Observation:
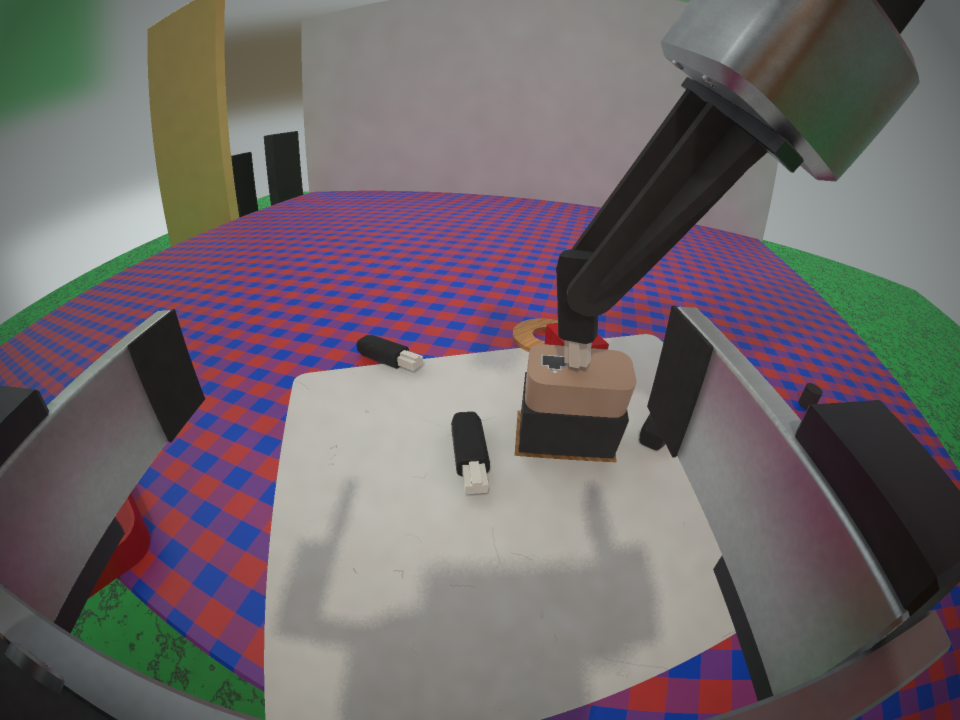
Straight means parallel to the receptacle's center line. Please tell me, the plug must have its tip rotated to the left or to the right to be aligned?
To the left.
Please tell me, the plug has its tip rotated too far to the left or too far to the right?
Too far to the right.
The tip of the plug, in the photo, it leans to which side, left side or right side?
right
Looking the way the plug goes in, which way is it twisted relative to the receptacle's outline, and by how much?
Clockwise, 25°
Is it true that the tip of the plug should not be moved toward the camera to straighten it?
Yes
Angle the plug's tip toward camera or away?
away
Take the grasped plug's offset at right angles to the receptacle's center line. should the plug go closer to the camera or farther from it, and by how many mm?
farther from the camera, 1.3 mm
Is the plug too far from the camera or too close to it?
Too close to the camera, by 1.3 mm.
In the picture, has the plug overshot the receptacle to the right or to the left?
It has overshot to the right.
